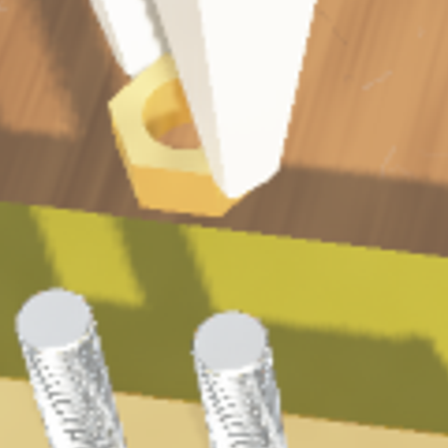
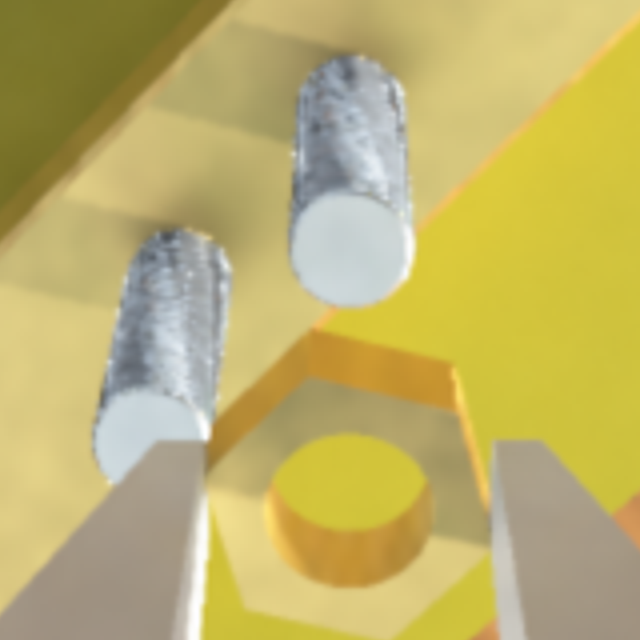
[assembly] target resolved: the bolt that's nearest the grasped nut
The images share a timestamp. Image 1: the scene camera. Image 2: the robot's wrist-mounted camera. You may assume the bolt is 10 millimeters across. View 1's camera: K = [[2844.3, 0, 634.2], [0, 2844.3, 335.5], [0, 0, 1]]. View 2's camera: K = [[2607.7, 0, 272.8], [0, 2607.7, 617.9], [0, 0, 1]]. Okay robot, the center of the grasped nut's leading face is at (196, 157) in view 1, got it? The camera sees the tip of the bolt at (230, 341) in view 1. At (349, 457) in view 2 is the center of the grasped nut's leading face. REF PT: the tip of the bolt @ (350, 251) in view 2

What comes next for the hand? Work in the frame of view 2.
It's lined up and straight, so guide it straight on.

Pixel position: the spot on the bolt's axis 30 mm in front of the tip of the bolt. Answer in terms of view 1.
(205, 205)

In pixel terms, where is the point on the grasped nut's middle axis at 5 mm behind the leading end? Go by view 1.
(191, 131)

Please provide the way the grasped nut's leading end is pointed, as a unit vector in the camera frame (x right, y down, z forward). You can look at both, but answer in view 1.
[-0.03, 0.54, 0.84]

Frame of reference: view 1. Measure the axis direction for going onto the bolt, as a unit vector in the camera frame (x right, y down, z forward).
[-0.02, 0.54, 0.84]

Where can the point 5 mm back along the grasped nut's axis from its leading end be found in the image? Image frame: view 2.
(349, 489)

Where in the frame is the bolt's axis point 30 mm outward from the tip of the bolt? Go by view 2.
(350, 398)

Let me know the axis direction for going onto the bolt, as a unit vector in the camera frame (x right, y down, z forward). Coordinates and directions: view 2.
[0.03, -0.46, 0.89]

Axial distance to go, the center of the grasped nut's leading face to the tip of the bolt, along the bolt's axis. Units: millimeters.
40 mm

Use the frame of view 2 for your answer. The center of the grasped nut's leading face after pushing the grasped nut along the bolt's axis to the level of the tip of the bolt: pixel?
(350, 252)

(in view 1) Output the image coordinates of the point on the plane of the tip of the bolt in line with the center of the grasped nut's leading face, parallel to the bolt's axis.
(229, 342)
